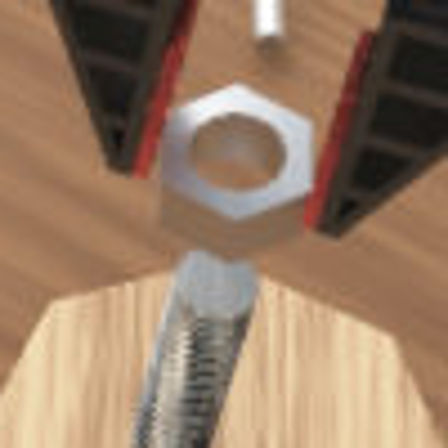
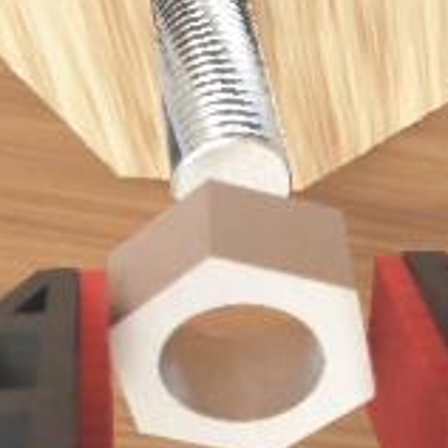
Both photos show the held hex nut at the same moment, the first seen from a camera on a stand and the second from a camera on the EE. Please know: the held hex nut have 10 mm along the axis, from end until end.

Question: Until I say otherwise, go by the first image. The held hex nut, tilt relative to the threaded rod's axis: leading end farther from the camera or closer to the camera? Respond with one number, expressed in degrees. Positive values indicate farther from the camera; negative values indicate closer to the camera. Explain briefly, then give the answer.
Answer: If it were straight, the held hex nut would be seen about 34° from end-on
It's seen about 36° from end-on
Its back end leans 36 - 34 = 2° farther from the camera, so its leading end points closer to the camera
Answer: -2
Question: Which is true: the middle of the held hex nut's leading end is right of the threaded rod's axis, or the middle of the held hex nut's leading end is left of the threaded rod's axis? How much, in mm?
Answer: Left, 1.5 mm
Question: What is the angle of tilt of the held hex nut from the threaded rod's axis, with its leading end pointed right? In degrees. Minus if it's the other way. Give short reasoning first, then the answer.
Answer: Leading end at (230, 198)
10 mm back along its center line: (237, 153)
If it were straight, that would be at (242, 156)
The difference has a component of 6.2 px left
At about 7.73 px/mm, that's 6.2 / 7.73 = 0.8 mm
Its back end leans asin(0.8 / 10) = 5° that way, so its leading end points right
Answer: 5
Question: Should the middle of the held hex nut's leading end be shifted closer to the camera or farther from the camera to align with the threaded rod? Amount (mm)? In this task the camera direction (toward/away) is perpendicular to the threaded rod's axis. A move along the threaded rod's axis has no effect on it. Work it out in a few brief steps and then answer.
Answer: The first image: leading end at (230, 198), threaded rod at (217, 281)
The second image: leading end at (237, 281), threaded rod at (233, 188)
Let g be the gap along the axis, d the offset away from the first image's camera, and s the offset to the right in the first image
s ≈ -1.5 mm
In the first image it looks 11.0 mm out along the axis: 0.55 g + 0.84 d = 11.0
In the second image it looks 7.7 mm out along the axis: 0.61 g - 0.78 d + 0.13 s = 7.7
Solving: g = 16.2 mm, d = 2.5 mm
Answer: Closer, 2.5 mm
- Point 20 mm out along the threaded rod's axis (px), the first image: (241, 200)
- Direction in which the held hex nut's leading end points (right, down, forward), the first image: [0.01, 0.59, 0.81]
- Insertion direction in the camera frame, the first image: [-0.06, 0.55, 0.84]
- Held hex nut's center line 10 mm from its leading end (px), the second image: (241, 364)
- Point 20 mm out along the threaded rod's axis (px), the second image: (259, 332)
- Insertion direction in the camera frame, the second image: [-0.05, -0.68, 0.73]
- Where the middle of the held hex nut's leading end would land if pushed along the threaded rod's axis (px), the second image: (218, 168)
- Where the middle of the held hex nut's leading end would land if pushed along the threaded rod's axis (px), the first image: (211, 263)
